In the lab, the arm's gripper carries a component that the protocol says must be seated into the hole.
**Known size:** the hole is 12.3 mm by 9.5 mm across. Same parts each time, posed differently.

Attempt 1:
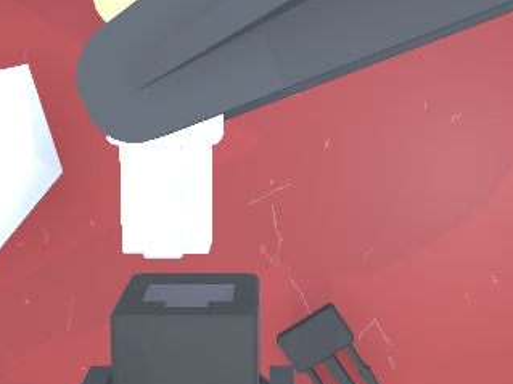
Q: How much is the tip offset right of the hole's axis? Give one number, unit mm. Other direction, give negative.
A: -3
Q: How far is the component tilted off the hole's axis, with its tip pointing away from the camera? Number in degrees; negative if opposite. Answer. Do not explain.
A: 0.0
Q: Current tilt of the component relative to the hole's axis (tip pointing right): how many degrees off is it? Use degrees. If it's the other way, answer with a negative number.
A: -0.2
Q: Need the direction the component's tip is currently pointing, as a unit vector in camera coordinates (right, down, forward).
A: [0.00, 0.99, 0.16]

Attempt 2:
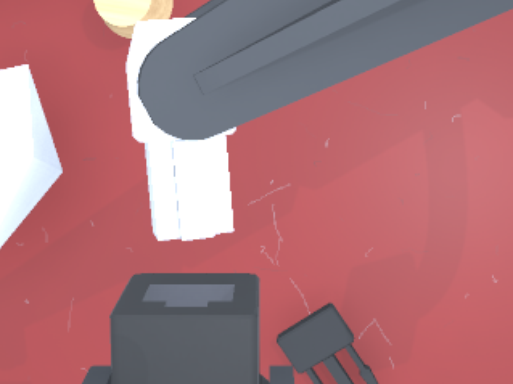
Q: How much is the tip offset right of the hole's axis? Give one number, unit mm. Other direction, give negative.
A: 1
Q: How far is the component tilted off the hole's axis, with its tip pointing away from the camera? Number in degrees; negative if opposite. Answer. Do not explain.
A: -3.3
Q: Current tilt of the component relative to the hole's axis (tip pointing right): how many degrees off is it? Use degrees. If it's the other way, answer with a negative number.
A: 4.2
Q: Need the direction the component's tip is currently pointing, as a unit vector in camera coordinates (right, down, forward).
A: [0.08, 0.99, 0.11]

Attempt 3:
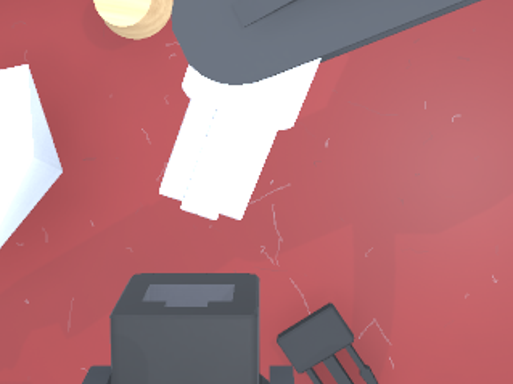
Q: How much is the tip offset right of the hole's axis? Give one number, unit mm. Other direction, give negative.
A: 2
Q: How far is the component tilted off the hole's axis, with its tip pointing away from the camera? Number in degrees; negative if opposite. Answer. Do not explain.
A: 17.9
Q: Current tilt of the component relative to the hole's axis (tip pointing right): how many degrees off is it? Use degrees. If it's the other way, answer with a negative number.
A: -18.8
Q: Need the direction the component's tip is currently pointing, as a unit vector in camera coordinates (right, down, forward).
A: [-0.35, 0.85, 0.40]

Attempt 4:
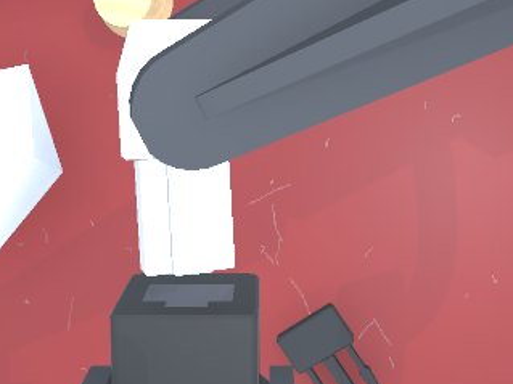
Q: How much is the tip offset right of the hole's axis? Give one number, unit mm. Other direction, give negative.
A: 0
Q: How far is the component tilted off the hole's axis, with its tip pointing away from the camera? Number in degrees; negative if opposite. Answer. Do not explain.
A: -9.4
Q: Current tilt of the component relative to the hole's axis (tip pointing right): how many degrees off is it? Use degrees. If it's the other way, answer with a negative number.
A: 2.4
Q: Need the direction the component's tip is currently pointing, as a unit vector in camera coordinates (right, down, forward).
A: [0.06, 1.00, 0.00]

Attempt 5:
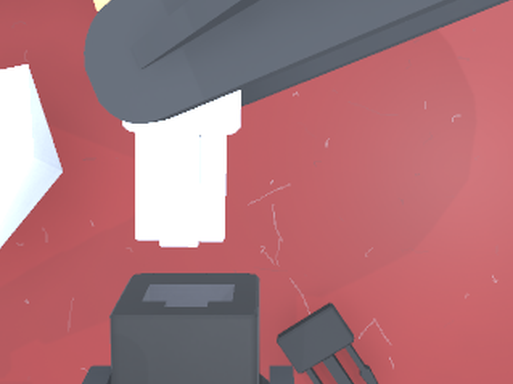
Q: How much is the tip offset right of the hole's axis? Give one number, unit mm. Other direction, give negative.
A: -1
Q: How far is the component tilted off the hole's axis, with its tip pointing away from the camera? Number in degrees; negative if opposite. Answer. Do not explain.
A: 5.4
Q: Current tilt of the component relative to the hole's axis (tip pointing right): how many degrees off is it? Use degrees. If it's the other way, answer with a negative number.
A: -1.6
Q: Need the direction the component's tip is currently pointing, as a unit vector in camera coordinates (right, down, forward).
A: [-0.04, 0.97, 0.25]

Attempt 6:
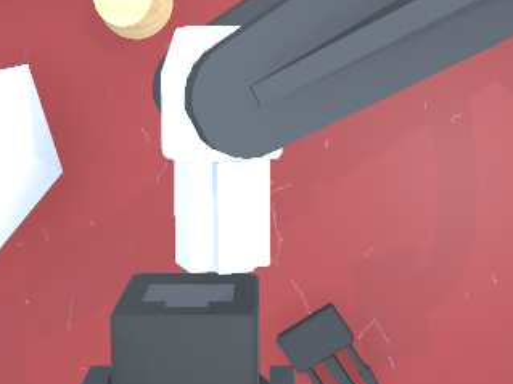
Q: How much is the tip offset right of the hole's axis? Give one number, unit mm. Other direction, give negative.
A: 5
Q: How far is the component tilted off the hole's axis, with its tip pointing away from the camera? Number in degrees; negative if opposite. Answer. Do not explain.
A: -3.9
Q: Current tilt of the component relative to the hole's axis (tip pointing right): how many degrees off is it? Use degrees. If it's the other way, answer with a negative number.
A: -0.2
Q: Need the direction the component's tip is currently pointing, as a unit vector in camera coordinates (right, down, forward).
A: [0.00, 1.00, 0.09]

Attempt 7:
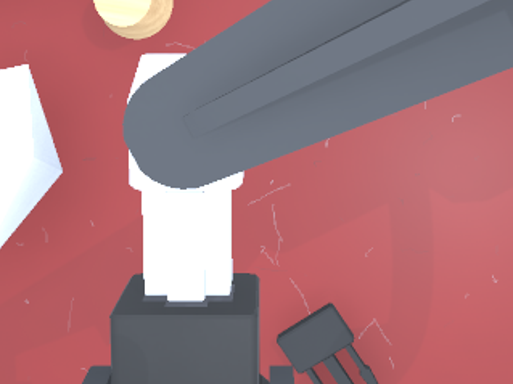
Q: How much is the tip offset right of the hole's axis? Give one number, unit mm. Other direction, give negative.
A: 0
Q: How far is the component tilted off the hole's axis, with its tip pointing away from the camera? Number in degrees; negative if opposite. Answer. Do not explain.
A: 0.0
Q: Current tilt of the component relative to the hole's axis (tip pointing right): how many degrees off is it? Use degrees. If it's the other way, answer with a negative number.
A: 0.0
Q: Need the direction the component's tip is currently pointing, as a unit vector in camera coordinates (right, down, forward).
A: [0.00, 0.99, 0.16]
